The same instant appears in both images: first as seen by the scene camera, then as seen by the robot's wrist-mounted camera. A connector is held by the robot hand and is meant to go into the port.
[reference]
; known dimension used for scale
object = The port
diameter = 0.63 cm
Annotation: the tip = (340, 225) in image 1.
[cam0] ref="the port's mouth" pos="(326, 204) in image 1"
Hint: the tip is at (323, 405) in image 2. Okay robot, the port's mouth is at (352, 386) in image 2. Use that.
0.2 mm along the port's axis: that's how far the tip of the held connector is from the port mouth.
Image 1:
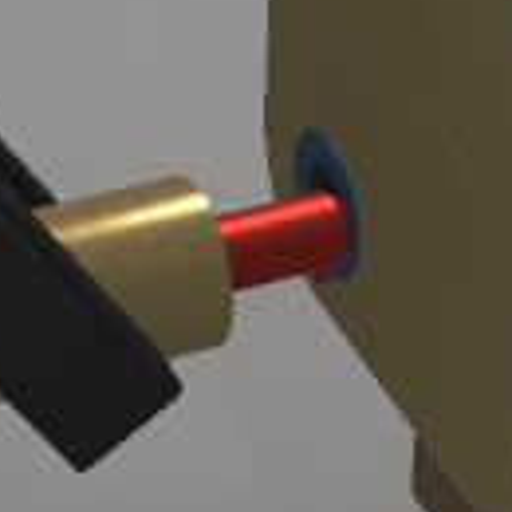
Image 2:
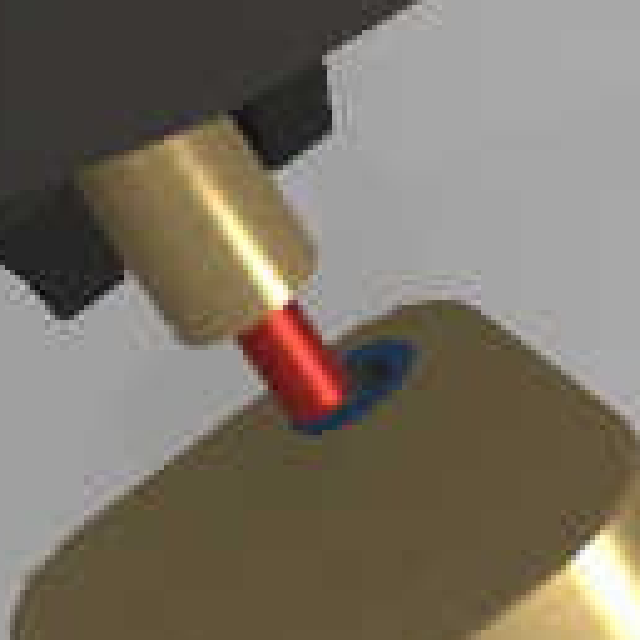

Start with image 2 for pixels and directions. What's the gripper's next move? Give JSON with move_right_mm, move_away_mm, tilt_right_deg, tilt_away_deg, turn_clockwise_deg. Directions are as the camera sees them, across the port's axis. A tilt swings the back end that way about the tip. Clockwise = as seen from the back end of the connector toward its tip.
{"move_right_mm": 2.6, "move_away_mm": 0.2, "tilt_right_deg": 0, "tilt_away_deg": 0, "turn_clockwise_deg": 0}
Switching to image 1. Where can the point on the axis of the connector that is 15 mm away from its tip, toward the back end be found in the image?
(144, 274)
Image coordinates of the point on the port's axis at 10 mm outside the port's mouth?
(197, 236)
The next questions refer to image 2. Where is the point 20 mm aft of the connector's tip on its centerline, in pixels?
(181, 197)
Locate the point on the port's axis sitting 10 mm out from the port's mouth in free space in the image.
(283, 284)
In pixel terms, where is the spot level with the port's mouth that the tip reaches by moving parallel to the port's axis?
(324, 406)
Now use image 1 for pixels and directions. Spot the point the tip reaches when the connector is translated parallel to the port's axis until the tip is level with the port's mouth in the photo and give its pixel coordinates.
(342, 225)
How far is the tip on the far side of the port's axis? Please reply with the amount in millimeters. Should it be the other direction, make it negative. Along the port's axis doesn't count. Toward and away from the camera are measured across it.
-2.0
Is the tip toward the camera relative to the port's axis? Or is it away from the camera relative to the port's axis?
Toward
